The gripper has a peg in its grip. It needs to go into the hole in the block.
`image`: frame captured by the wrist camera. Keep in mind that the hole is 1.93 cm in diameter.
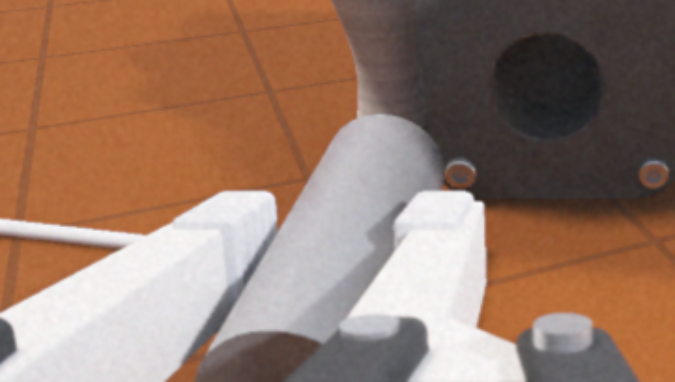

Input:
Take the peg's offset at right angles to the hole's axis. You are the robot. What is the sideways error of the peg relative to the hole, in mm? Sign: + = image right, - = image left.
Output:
-22 mm
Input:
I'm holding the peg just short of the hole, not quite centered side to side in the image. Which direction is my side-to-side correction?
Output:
Rightward.
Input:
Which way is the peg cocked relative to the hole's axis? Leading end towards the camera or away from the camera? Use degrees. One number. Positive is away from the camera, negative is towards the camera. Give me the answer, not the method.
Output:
0
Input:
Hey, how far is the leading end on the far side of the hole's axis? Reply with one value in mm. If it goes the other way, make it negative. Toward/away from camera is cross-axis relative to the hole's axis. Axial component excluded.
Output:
15
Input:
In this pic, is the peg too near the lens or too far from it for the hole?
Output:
Too far
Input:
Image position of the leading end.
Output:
(386, 168)
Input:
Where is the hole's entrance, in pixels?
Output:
(546, 89)
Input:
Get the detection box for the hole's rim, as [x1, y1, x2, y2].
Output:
[490, 35, 601, 139]
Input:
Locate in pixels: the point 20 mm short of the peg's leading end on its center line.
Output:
(358, 231)
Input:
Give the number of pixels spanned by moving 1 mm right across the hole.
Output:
5.8
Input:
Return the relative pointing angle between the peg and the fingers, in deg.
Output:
15
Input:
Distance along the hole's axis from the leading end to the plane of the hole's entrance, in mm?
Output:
15 mm
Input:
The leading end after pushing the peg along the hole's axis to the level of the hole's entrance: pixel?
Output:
(403, 129)
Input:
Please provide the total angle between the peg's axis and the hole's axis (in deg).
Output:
0
